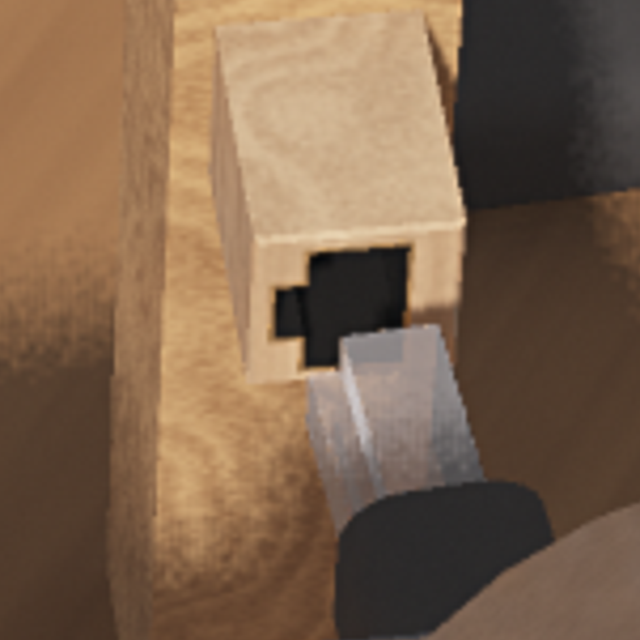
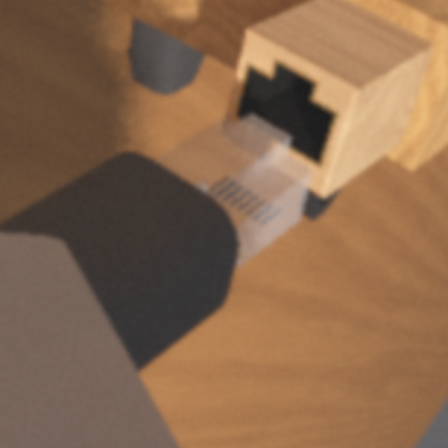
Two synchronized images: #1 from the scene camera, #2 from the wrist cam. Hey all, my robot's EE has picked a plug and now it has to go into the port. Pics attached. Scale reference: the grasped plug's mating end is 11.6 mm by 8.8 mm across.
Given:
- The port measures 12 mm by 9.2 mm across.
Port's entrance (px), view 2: (284, 114)
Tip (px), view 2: (262, 167)
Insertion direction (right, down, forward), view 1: [-0.12, -0.69, 0.71]
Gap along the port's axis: 10.6 mm
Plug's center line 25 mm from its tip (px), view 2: (100, 278)
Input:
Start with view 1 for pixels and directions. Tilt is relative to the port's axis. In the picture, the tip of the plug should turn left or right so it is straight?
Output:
right
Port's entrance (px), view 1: (355, 306)
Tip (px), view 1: (385, 384)
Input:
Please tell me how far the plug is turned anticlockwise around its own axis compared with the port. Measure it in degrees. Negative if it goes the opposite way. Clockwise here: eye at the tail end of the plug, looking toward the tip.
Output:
0
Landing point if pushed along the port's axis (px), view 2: (314, 134)
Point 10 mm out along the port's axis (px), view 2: (234, 143)
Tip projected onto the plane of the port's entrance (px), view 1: (362, 265)
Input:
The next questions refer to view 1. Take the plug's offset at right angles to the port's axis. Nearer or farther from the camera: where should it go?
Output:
farther
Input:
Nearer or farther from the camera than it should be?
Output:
nearer
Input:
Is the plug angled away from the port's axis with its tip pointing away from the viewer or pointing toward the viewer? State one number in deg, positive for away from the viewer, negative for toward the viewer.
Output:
-1
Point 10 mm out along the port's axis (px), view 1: (377, 419)
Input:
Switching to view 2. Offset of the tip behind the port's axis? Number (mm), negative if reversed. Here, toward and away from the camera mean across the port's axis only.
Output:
-2.3
